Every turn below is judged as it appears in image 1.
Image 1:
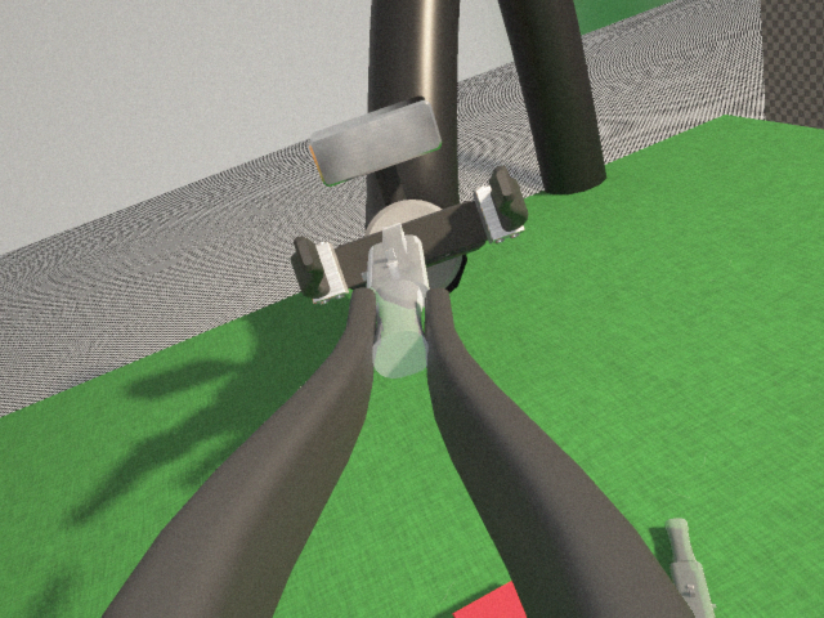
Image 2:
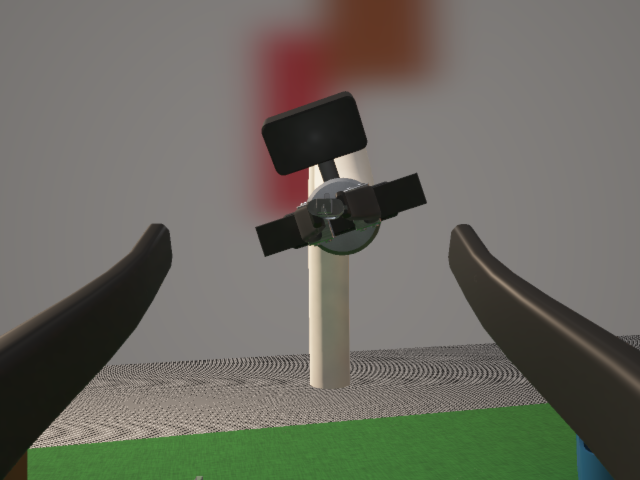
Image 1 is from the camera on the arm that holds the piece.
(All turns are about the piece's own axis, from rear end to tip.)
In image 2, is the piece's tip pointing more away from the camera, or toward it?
Toward
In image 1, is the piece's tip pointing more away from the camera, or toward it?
Away
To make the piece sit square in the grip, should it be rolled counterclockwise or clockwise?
Clockwise
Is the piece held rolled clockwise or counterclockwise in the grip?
Counterclockwise
